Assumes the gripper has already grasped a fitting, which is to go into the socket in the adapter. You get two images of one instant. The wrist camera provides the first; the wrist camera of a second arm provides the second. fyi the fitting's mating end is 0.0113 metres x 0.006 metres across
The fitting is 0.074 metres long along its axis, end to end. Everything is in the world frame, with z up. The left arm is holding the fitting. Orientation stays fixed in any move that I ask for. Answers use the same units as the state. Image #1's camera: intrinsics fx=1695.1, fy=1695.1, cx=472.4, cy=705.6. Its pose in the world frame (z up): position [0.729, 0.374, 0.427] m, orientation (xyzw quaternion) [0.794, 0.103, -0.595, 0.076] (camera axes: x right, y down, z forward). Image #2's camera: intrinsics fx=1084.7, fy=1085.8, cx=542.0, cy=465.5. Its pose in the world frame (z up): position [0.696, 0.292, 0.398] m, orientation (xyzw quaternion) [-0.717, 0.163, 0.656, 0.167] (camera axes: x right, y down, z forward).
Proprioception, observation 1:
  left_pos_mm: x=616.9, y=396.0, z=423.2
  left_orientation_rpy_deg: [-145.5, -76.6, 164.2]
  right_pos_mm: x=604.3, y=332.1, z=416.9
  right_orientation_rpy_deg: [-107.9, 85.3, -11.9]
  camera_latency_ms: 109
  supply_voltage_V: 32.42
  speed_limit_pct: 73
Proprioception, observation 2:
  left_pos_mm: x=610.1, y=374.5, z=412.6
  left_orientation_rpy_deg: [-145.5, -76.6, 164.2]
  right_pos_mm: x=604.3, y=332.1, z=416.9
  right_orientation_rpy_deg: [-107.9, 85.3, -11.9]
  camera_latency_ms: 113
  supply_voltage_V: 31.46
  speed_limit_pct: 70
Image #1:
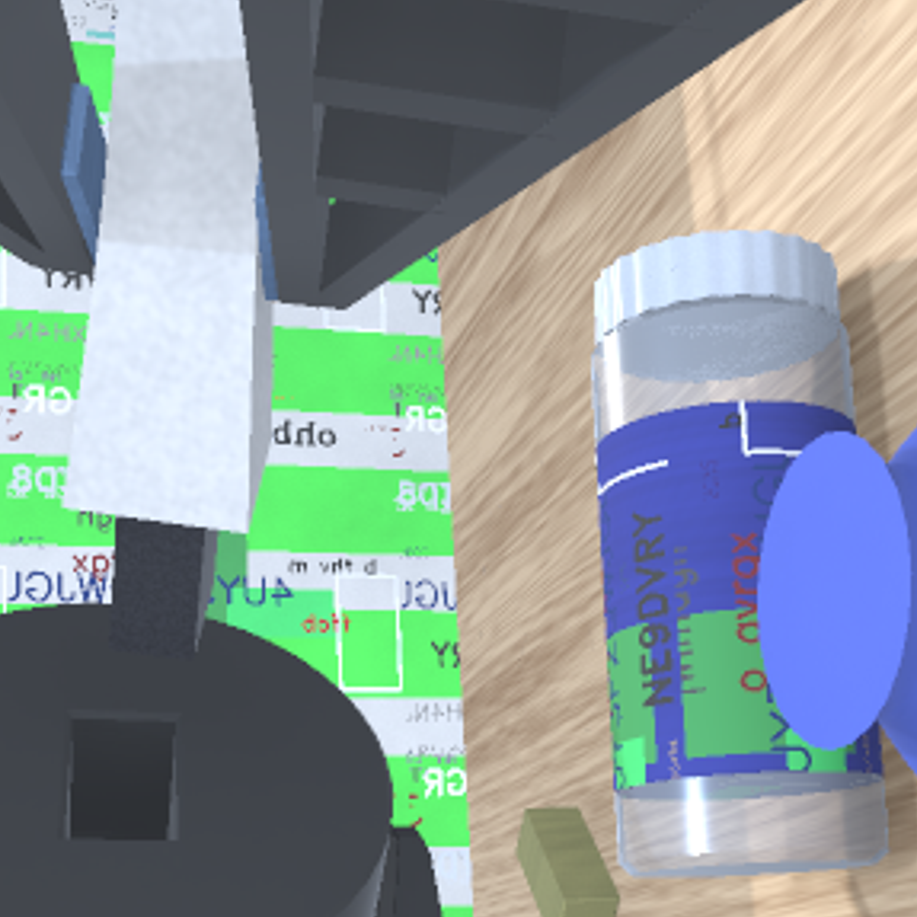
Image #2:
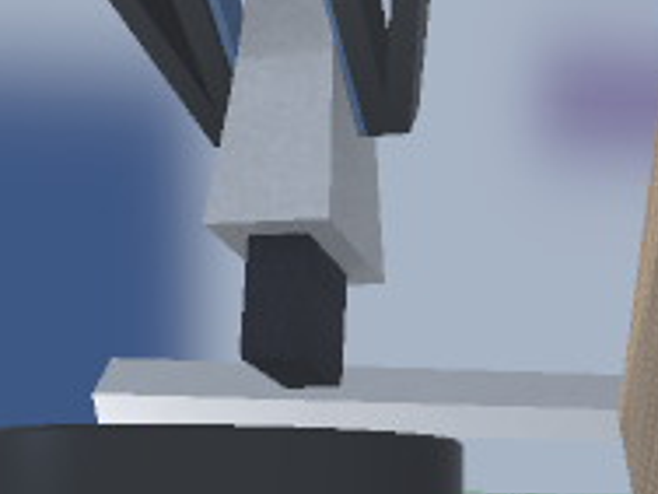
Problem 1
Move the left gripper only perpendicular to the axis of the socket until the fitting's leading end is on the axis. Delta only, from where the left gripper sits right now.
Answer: x=8.2, y=-3.9, z=3.2

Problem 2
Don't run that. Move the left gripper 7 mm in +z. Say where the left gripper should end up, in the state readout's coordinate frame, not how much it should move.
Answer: x=610.1, y=374.5, z=419.6

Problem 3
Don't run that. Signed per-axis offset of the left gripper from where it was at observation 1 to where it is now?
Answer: x=-6.8, y=-21.5, z=-10.6
